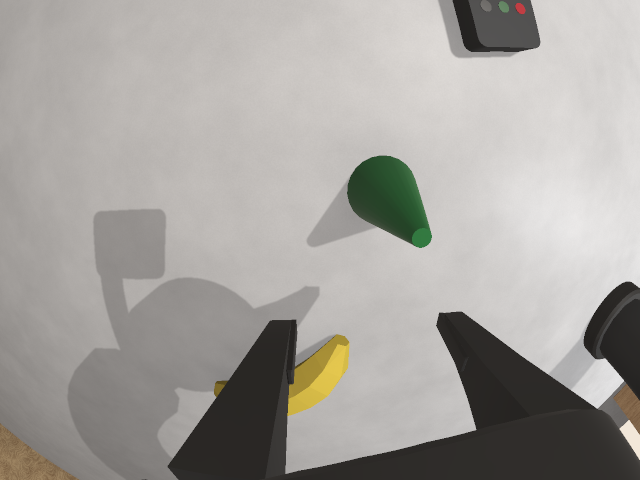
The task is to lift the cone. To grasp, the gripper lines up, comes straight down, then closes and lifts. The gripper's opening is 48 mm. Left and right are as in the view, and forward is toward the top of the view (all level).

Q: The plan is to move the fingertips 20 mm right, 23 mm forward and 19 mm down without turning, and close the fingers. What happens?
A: It's held firmly, and lifts cleanly.
